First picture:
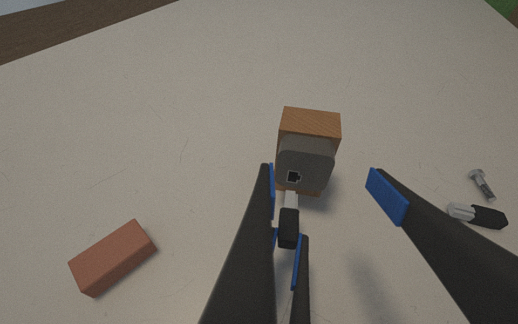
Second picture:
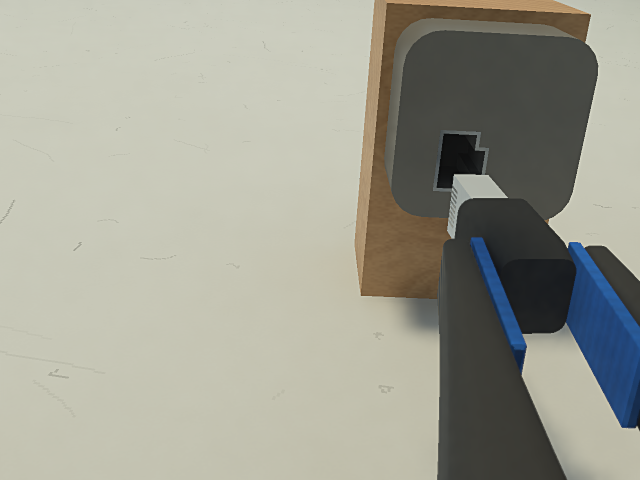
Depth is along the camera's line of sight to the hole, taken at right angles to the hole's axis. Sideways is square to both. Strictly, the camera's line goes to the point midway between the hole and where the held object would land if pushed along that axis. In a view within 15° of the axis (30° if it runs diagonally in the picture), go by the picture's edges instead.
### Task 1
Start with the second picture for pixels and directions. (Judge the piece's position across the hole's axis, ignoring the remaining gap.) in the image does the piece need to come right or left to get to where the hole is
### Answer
right
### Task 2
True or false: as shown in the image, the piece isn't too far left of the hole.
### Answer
False
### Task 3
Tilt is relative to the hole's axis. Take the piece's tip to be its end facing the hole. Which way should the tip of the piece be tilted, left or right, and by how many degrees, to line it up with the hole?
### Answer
Right, 3 degrees
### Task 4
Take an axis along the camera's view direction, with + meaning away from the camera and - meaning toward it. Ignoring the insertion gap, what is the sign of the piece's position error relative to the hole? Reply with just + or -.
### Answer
+
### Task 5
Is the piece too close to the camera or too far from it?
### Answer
Too far
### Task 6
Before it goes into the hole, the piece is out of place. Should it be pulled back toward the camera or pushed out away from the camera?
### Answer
Pulled back
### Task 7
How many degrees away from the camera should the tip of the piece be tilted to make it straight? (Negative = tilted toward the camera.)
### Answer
2°
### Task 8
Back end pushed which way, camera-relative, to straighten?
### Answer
Toward the camera.
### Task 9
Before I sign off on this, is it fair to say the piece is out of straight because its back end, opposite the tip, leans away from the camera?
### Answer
Yes
